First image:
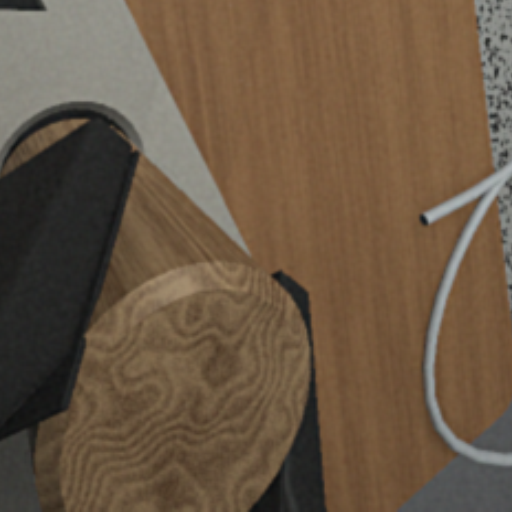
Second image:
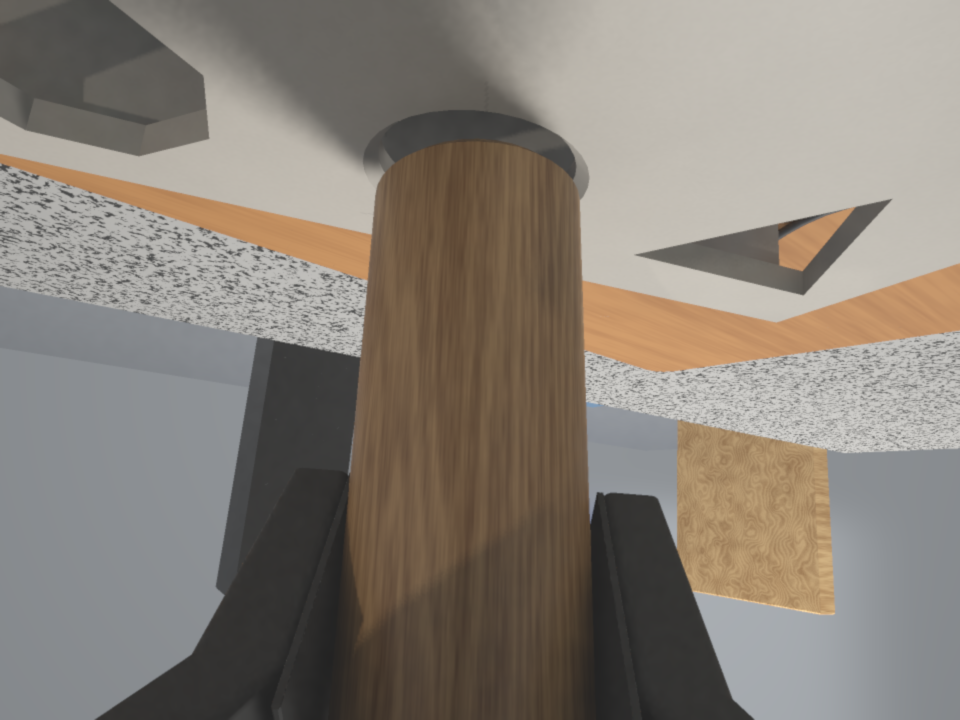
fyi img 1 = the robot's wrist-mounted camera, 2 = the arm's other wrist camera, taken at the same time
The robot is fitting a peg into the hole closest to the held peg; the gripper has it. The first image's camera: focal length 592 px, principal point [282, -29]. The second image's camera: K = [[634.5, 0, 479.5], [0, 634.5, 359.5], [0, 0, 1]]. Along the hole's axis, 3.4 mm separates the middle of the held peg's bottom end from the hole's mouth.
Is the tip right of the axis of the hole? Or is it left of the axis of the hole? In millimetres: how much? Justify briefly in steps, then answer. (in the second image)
Tip at [477, 195], hole at [475, 179]
Gap along the axis ≈ 3.4 mm
Pushed straight in, it lands at [479, 175]
Its miss has a component of 3.3 px right
Scale that way ≈ 6.55 px/mm
Offset = 3.3 / 6.55 = 0.5 mm
Answer: 0.5 mm right
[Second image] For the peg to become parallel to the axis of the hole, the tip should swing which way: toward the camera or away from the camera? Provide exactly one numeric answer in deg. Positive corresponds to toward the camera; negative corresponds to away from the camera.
5
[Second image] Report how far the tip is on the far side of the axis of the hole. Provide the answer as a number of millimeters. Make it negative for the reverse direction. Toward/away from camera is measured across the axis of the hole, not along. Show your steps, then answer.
The second image: tip at [477, 195], hole at [475, 179]
The first image: tip at [70, 186], hole at [72, 178]
Let g be the gap along the axis, d the offset away from the second image's camera, and s the offset to the right in the second image
s ≈ 0.5 mm
In the second image it looks 2.3 mm out along the axis: 0.87 g + 0.49 d = 2.3
In the first image it looks 1.4 mm across the axis (down is positive): -1.0 d + 0.03 s = 1.4
Solving: g = 3.4 mm, d = -1.4 mm
Answer: -1.4
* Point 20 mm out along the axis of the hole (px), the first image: [100, 203]
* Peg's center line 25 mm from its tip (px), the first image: [93, 229]
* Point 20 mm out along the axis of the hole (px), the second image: [465, 302]
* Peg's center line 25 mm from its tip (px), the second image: [473, 352]
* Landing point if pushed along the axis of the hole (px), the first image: [66, 182]
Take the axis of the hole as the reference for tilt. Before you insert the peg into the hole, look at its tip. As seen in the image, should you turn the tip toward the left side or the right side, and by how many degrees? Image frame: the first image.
The left side, 6 degrees
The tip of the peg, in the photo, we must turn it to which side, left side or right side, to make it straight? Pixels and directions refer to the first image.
left
